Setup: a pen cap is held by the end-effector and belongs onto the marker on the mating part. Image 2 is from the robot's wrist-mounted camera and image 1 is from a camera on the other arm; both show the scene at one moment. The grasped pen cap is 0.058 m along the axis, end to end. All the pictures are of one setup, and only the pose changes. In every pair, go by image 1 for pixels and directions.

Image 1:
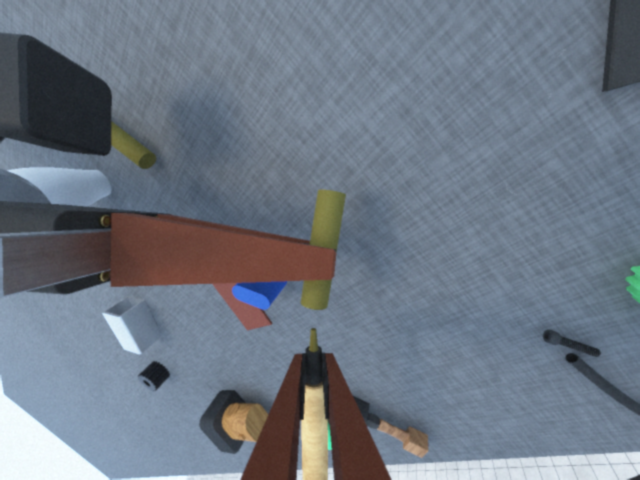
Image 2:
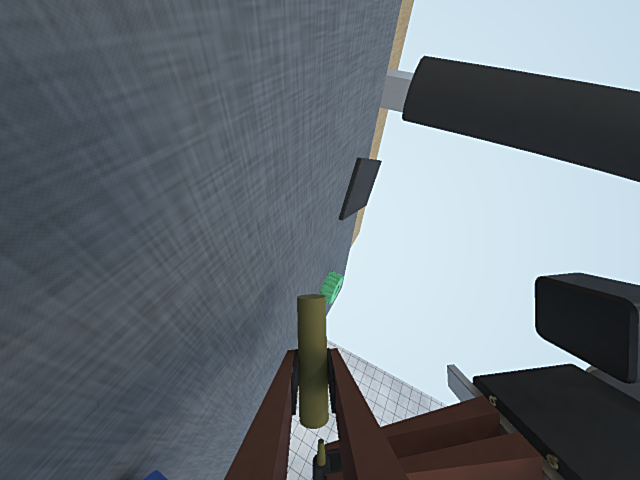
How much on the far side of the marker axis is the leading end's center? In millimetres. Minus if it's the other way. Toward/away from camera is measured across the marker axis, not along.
3.1

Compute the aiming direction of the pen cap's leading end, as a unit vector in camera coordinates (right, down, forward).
[-0.16, 0.98, 0.08]

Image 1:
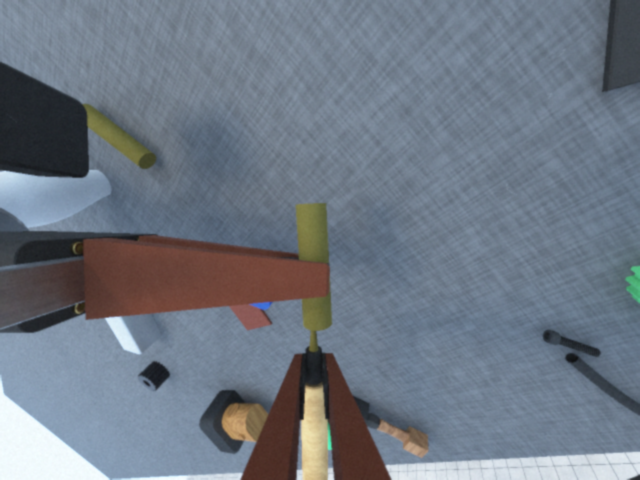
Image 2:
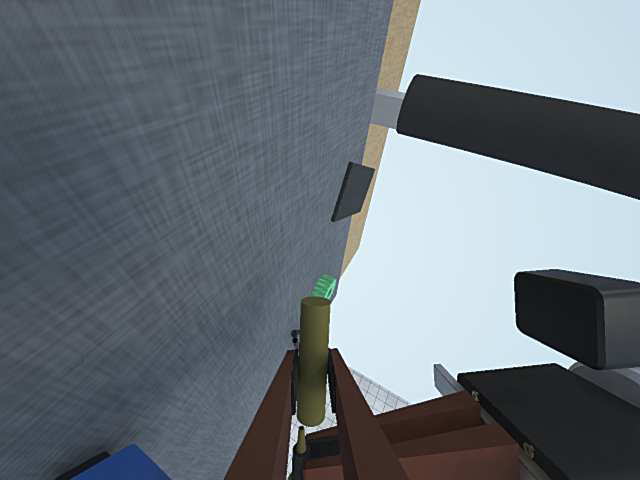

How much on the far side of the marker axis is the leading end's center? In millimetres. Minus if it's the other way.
-4.5

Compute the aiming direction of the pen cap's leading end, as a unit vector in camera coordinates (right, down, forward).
[0.05, 0.99, 0.12]

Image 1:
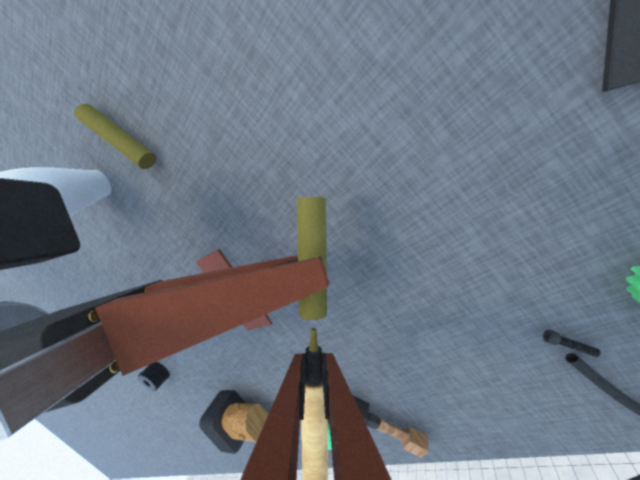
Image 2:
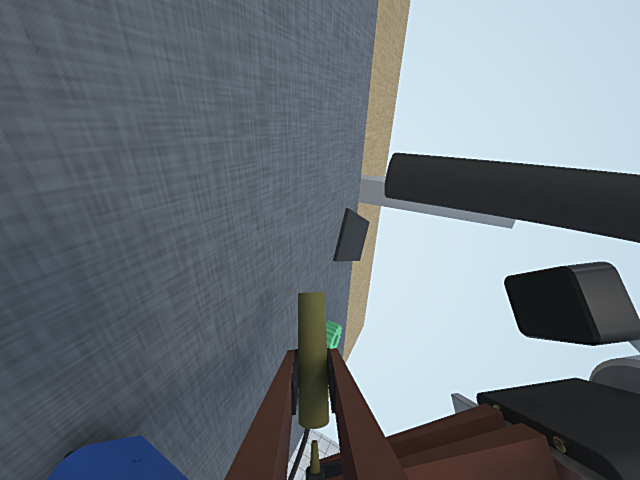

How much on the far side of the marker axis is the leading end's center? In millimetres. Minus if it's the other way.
0.0

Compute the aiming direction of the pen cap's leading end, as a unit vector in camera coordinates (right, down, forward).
[0.01, 1.00, 0.09]

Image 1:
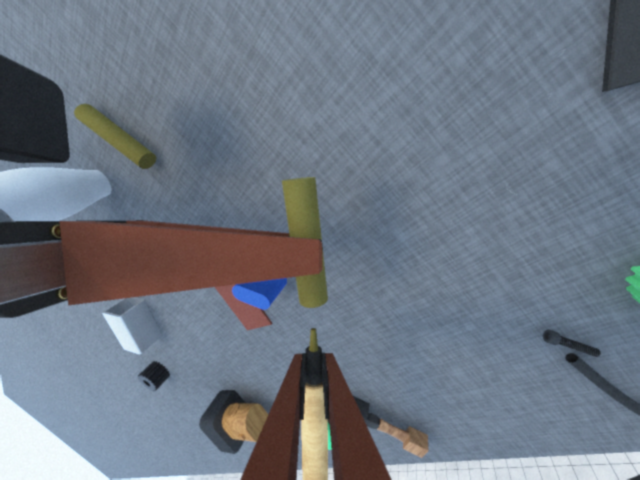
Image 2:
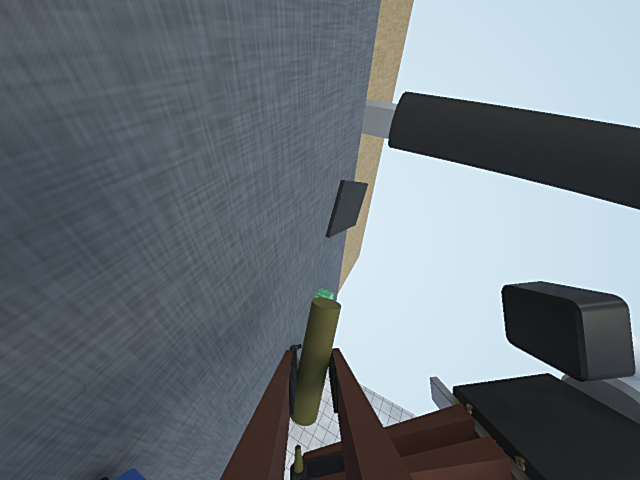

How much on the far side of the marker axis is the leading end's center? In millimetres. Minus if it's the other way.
-2.8

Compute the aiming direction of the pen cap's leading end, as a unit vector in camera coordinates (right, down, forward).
[0.10, 0.95, 0.30]

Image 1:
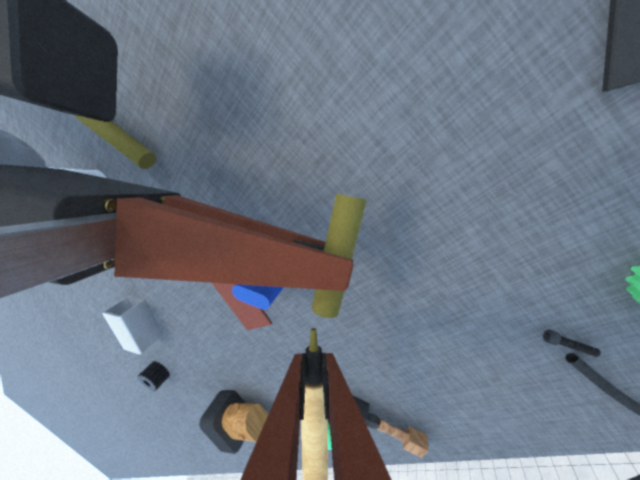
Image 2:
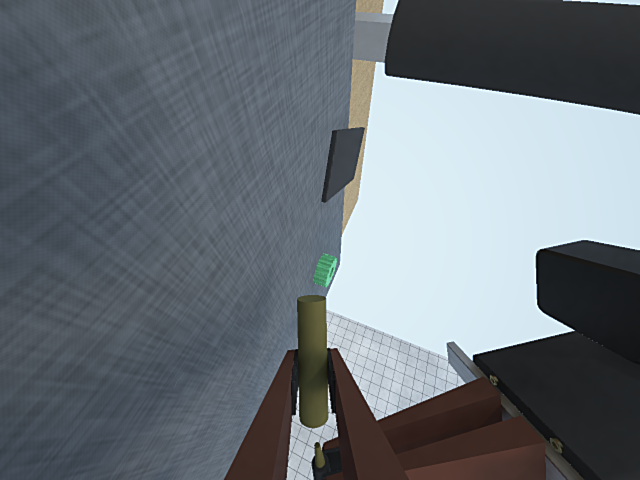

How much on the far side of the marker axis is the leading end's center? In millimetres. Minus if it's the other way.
0.2

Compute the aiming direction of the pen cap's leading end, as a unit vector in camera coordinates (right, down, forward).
[-0.20, 0.96, 0.20]
